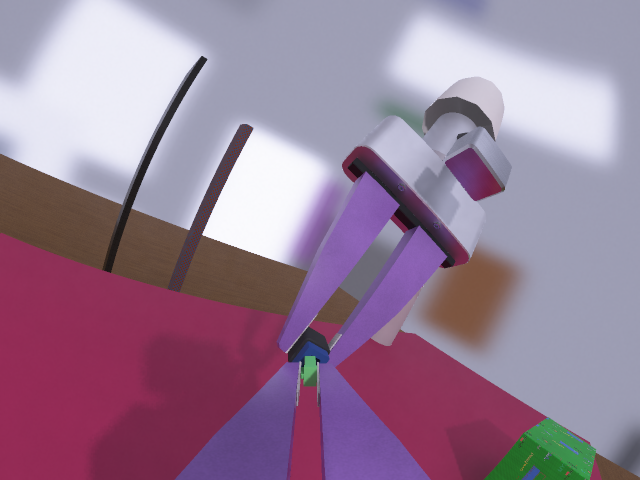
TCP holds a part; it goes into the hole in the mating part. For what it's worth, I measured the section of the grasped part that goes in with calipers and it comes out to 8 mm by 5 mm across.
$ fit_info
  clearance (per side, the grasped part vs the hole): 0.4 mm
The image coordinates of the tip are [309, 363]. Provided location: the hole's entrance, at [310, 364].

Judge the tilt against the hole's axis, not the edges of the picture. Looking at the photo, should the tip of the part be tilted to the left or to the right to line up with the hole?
To the left.
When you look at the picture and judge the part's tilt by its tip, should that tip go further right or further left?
The tip should go further left.
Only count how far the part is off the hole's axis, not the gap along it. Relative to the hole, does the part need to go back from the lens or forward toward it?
Back from the lens, 1.3 mm.
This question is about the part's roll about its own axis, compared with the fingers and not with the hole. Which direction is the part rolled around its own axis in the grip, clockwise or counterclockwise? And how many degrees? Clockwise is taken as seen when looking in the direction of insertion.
0.0 deg
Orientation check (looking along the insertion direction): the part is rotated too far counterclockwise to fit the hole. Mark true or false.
True
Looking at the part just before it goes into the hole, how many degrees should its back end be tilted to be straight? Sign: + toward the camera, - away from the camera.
-5.6°
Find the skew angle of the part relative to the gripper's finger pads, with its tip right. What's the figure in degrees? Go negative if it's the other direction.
-1.4
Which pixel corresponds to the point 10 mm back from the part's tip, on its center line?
[310, 372]
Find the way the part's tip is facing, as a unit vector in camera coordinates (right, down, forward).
[-0.05, -0.01, 1.00]
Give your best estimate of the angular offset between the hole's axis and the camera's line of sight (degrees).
30.5 deg
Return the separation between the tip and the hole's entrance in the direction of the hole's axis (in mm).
0.9 mm
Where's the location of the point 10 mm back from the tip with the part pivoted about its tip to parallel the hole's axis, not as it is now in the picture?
[312, 374]
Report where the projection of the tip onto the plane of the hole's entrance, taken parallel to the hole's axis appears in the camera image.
[309, 362]
